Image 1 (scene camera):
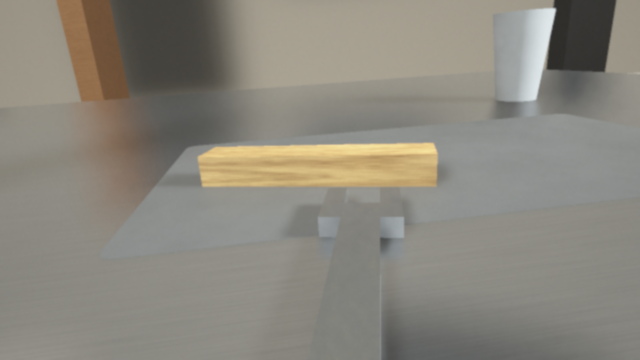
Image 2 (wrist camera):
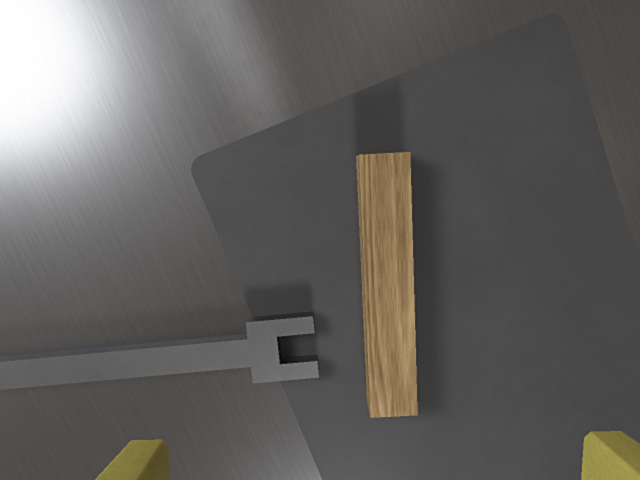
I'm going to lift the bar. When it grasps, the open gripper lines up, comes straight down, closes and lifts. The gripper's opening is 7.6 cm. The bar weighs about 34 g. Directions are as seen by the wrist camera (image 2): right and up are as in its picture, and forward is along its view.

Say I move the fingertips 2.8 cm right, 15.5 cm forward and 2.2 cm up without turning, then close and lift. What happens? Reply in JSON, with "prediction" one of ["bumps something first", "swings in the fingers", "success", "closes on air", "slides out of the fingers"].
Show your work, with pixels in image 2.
Open fingertips: (321, 281) and (469, 278)
Their height above the table: 0.7 cm
Way in: clear.
The fingers overlap it by 1.1 cm from their tips.
Width at the pads: 2.3 cm
Once gripped, the pads press on it head-on.
Weight: about 34 g
Center of mass: (386, 285), 0.2 cm horizontally from the middle of where it's gripped
The pads can hold that.
Answer: {"prediction": "success"}

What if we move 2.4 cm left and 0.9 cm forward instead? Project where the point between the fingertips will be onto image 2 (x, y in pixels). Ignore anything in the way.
(251, 450)

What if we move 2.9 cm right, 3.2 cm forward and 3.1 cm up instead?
(476, 287)

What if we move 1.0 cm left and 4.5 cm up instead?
(320, 229)
